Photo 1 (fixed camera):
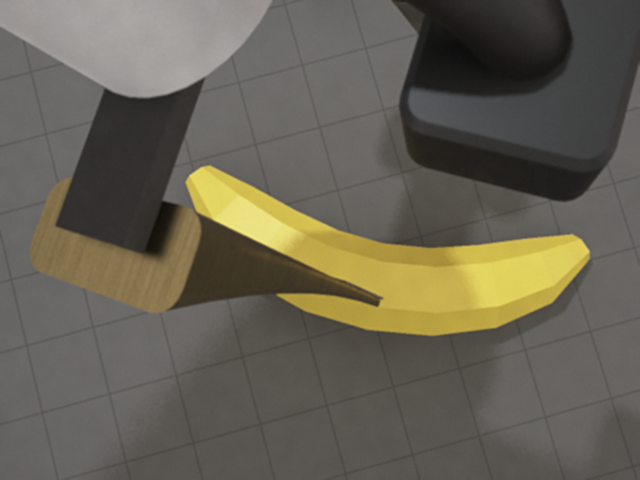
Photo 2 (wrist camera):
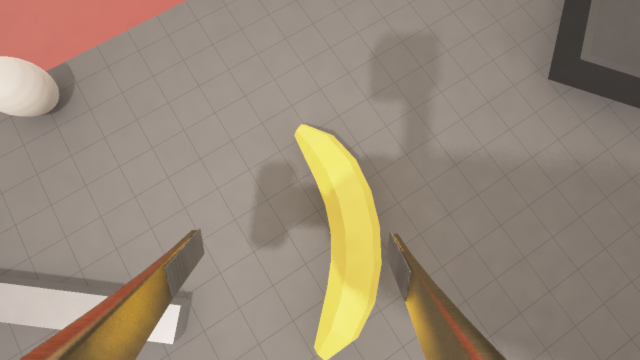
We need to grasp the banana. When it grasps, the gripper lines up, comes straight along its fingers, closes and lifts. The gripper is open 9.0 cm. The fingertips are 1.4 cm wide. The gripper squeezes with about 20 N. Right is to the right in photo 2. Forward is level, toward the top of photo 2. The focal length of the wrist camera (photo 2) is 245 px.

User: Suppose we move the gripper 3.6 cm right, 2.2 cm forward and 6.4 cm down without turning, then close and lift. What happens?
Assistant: It's held firmly, and lifts cleanly.

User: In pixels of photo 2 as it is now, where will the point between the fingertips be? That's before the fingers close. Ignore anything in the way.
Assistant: (350, 205)

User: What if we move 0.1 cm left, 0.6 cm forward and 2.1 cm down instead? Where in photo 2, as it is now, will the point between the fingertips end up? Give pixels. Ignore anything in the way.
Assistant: (296, 228)

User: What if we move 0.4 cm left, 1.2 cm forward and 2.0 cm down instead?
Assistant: (291, 218)

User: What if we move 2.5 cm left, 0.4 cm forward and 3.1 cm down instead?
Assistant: (259, 231)

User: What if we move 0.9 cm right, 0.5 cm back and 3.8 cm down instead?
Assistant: (314, 245)

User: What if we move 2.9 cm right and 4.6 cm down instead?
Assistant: (344, 236)

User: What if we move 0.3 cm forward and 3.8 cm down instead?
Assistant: (300, 232)

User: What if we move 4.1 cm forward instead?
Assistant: (296, 160)

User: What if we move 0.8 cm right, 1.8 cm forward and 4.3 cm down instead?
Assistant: (314, 209)
